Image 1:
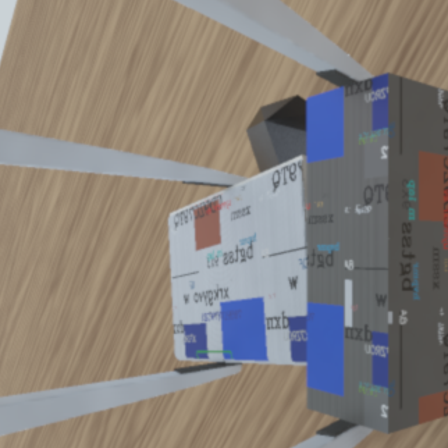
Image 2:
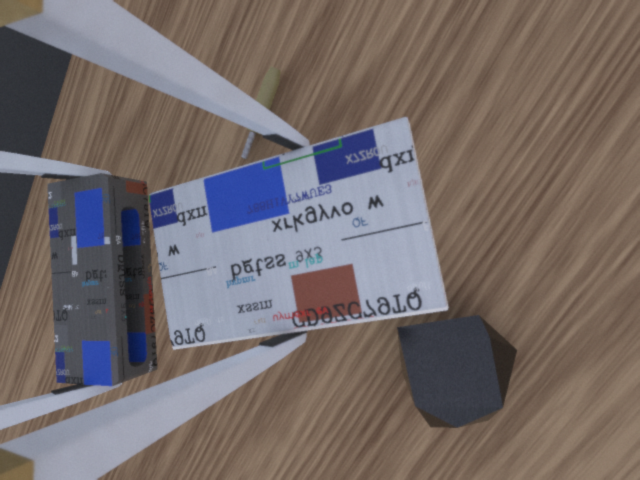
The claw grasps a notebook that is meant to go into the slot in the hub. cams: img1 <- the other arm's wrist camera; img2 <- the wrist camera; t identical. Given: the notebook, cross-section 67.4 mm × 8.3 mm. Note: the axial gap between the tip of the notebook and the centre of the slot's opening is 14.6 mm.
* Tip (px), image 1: (317, 259)
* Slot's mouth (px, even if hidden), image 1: (337, 239)
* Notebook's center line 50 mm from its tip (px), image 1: (243, 273)
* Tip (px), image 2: (165, 269)
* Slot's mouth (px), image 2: (134, 285)
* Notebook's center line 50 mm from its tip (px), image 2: (268, 246)
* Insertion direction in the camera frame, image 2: [-0.92, 0.08, 0.38]
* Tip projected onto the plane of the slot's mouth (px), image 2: (140, 271)
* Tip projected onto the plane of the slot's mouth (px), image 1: (347, 259)

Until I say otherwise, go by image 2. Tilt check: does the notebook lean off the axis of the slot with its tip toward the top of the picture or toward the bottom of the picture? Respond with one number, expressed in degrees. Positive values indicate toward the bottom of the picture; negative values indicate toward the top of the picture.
7

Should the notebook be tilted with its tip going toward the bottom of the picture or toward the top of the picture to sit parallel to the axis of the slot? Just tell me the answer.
Up

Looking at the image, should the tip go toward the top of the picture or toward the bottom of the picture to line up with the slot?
Down

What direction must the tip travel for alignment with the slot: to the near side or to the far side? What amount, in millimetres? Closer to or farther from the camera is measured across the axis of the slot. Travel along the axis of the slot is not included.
Near side, 4 mm

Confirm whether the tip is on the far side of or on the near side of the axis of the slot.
Far side

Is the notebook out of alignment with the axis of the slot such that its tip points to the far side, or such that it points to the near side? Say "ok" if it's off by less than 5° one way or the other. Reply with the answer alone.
ok

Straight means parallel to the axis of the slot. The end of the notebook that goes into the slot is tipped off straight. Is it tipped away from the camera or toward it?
toward
